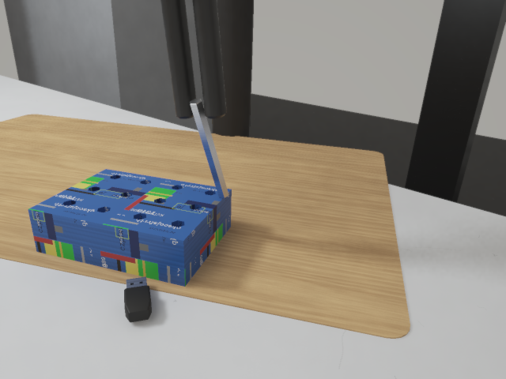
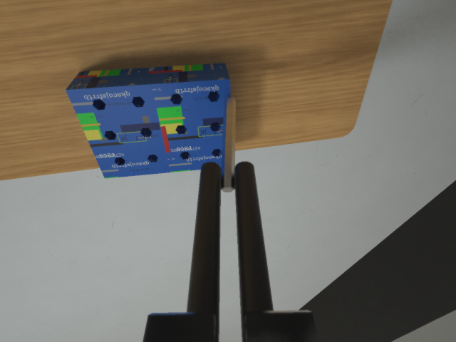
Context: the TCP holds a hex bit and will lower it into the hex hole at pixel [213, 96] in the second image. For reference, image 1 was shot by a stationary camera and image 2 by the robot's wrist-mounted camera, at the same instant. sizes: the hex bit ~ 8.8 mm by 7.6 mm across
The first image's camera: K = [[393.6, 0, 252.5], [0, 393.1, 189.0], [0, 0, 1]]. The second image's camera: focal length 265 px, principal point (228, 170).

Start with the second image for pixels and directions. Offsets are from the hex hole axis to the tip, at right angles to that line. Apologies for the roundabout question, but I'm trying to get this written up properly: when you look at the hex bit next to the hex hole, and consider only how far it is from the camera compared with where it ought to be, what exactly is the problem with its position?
It's too far from the camera

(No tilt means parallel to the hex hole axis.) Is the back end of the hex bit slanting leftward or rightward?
It slants leftward.

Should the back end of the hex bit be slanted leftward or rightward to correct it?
It should be slanted rightward.

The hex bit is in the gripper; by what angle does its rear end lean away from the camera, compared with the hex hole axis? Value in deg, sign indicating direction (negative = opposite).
+15
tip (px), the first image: (223, 195)
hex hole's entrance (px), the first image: (210, 192)
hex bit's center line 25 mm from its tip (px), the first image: (215, 168)
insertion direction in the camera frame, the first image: [-0.04, 0.92, 0.40]
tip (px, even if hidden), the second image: (230, 100)
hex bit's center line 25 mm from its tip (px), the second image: (229, 125)
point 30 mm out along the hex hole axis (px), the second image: (217, 116)
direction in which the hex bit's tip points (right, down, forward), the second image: [0.02, -0.85, 0.53]
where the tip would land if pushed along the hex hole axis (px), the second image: (229, 99)
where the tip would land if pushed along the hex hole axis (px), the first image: (223, 196)

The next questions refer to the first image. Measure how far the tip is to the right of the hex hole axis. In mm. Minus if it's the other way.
+10.1

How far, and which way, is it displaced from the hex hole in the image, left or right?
10.1 mm right
